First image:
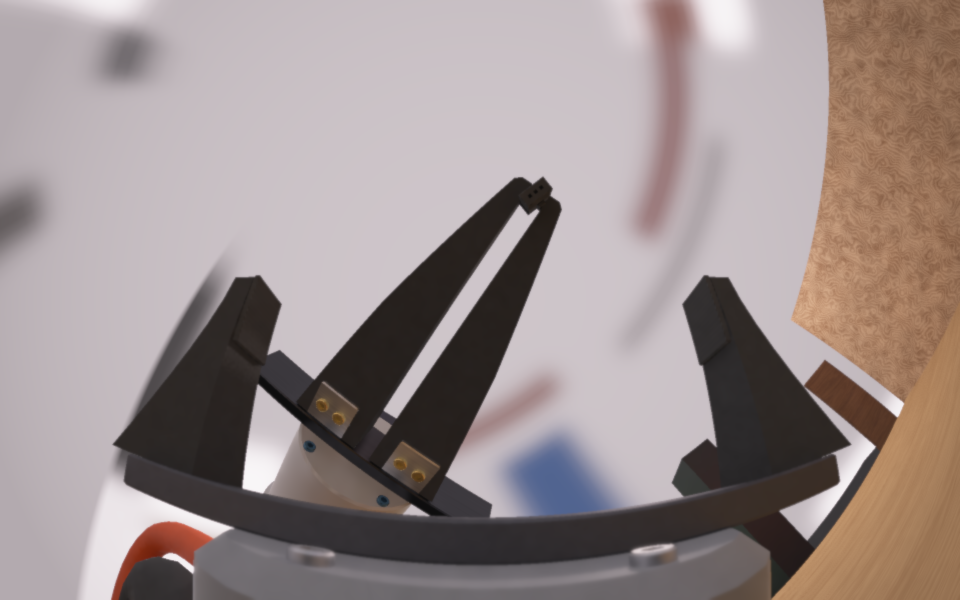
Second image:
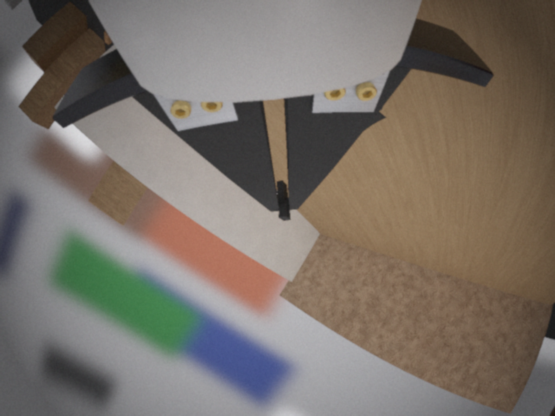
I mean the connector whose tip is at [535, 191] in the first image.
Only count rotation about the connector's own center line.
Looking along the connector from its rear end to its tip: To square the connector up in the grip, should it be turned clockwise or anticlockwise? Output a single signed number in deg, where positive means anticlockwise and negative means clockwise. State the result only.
-18

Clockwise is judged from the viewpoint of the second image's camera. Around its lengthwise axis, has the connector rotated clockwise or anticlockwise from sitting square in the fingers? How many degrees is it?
anticlockwise, 18°

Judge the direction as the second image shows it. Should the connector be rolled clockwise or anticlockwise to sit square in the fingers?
clockwise

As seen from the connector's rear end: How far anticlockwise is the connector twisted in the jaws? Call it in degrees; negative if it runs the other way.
18
